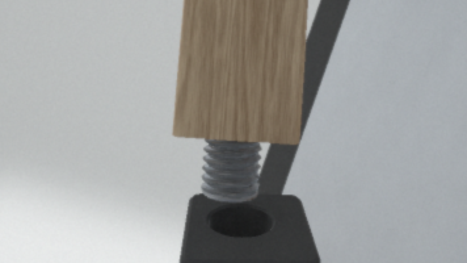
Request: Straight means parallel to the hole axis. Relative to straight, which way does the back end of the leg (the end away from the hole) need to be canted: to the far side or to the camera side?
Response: Camera side
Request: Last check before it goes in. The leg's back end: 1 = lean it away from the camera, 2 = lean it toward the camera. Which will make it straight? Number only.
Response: 2
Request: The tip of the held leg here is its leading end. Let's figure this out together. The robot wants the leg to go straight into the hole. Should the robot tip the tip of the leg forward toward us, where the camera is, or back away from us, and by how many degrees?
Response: Back away from us, 5 degrees.
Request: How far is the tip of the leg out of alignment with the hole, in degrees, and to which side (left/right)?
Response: 3 degrees, left
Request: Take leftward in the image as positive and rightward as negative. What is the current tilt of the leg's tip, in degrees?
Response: 3°
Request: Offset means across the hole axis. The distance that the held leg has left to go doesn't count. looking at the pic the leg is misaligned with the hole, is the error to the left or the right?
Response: to the left
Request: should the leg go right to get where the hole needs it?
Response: yes
